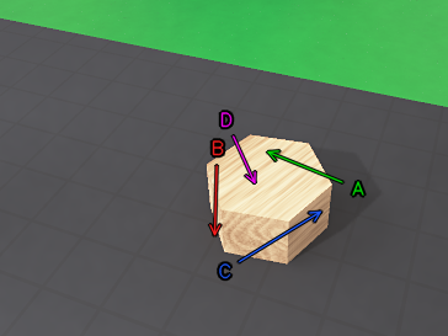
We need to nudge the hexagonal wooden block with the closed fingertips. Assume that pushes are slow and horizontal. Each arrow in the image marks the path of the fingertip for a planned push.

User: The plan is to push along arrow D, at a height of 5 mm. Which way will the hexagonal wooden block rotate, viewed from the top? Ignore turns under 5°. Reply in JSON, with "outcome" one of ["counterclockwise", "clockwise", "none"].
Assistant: {"outcome": "none"}
